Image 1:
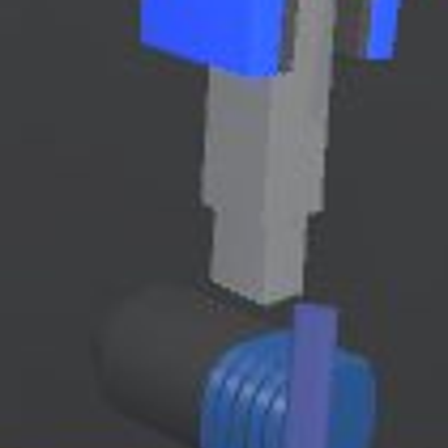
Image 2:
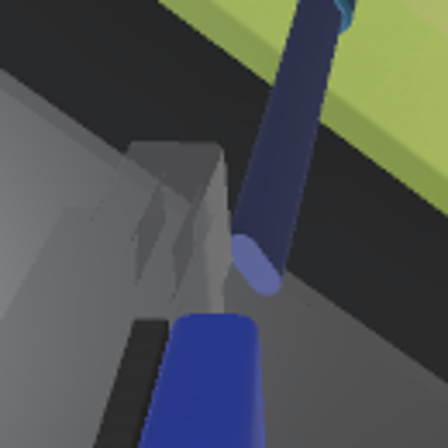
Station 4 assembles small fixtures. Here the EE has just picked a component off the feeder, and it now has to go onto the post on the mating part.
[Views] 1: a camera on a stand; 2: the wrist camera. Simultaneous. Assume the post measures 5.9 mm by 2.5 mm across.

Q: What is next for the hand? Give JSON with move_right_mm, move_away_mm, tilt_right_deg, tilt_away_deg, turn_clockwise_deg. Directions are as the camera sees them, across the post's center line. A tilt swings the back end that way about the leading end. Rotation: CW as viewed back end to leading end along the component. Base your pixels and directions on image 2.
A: {"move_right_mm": 6.5, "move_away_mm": 4.6, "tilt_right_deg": 2, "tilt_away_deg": -2, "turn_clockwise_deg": -32}
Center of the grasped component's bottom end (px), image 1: [256, 287]
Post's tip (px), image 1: [315, 308]
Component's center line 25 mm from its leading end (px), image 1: [267, 106]
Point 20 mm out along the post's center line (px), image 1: [328, 161]
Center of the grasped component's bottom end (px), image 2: [183, 201]
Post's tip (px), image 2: [253, 265]
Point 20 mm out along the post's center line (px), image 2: [214, 411]
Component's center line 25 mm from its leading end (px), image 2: [96, 395]
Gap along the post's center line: 1.9 mm
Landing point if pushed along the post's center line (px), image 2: [187, 190]
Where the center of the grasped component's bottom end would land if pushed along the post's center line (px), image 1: [255, 301]
